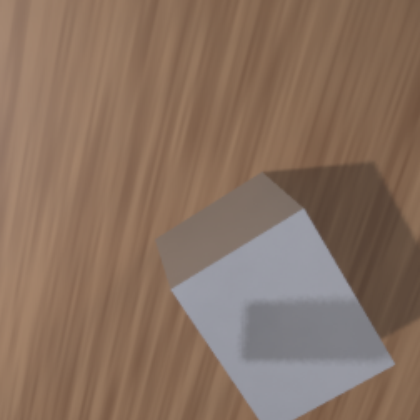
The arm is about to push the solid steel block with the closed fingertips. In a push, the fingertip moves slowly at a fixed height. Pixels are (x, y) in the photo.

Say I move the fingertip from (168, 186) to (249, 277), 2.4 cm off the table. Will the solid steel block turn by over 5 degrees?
No.
